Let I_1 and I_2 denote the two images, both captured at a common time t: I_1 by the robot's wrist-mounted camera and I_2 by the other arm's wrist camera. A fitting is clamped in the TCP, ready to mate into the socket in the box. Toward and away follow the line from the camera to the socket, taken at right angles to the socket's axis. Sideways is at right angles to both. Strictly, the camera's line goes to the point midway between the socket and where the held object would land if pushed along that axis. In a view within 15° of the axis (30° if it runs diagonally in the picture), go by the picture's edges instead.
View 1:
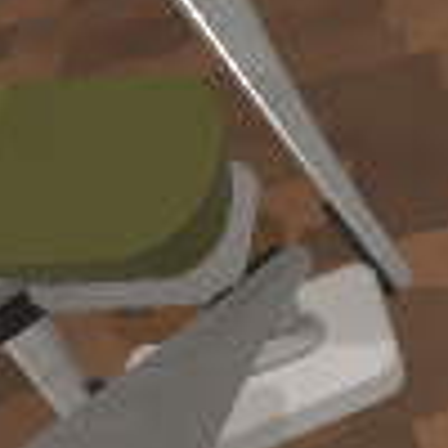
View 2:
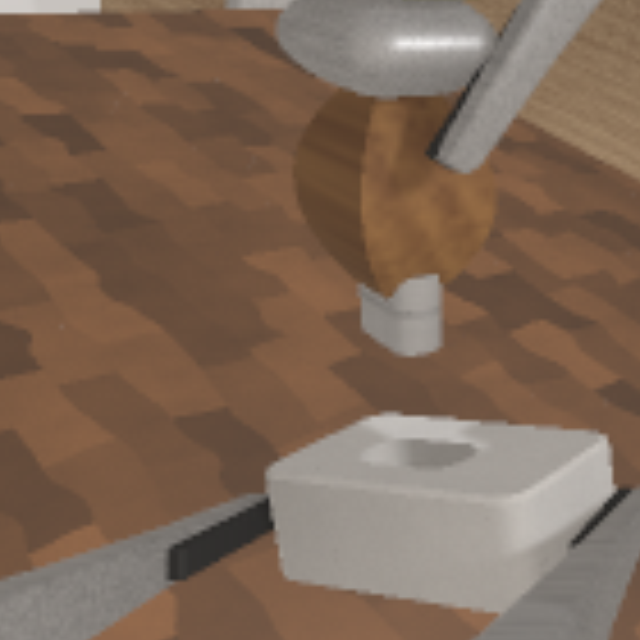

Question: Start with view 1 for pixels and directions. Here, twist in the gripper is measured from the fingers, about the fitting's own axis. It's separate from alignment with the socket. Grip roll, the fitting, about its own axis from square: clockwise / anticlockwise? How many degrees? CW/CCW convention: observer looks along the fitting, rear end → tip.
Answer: 0 degrees
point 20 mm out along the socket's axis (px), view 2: x=397, y=317
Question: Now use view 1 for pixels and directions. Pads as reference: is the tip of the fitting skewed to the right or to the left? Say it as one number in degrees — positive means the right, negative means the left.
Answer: 3
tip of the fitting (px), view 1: x=255, y=316
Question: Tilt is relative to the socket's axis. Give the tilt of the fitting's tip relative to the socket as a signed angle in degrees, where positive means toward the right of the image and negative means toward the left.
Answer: +8°
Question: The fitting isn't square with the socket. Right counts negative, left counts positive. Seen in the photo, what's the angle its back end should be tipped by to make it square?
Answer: -8°
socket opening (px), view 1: x=275, y=345
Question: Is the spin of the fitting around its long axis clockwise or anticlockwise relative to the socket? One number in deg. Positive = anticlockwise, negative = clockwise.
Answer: -22
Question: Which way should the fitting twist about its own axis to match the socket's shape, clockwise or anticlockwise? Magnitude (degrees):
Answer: anticlockwise, 22 degrees
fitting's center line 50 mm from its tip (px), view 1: x=116, y=211
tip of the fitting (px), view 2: x=401, y=337
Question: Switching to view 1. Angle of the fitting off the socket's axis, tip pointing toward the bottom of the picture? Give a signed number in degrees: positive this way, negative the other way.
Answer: -3
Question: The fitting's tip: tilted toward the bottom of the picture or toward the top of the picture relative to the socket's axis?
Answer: up
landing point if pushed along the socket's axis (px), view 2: x=419, y=452
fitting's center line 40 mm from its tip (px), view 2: x=388, y=49
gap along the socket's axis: 17 mm
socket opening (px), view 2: x=418, y=453
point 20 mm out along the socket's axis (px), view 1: x=252, y=309
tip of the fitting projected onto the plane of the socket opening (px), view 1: x=275, y=345
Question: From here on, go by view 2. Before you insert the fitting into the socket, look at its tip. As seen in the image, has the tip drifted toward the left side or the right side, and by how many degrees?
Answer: The left side, 5 degrees
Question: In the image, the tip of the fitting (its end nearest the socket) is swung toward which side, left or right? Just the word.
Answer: left
